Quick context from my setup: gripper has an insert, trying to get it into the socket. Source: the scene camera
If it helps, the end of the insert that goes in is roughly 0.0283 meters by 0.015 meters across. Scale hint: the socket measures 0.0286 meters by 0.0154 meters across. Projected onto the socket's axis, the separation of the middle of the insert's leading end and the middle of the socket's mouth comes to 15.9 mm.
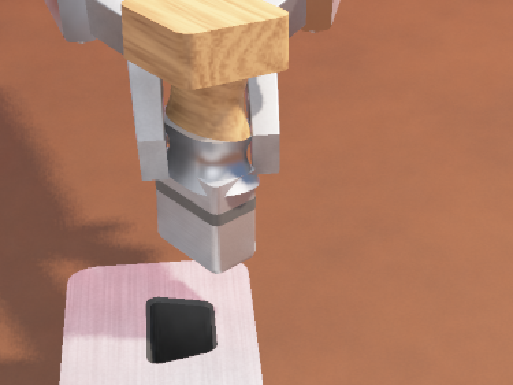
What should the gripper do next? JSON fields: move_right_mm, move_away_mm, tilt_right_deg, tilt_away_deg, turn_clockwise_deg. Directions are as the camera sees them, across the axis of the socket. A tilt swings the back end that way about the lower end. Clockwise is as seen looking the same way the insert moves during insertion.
{"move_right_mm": -8.9, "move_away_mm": -11.3, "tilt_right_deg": -2, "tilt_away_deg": -4, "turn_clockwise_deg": 30}
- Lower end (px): x=210, y=247
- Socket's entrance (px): x=181, y=327
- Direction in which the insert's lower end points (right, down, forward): [-0.03, 0.84, 0.54]
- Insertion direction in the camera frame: [0.00, 0.80, 0.60]
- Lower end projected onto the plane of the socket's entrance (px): x=214, y=301
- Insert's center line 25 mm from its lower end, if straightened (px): x=203, y=156
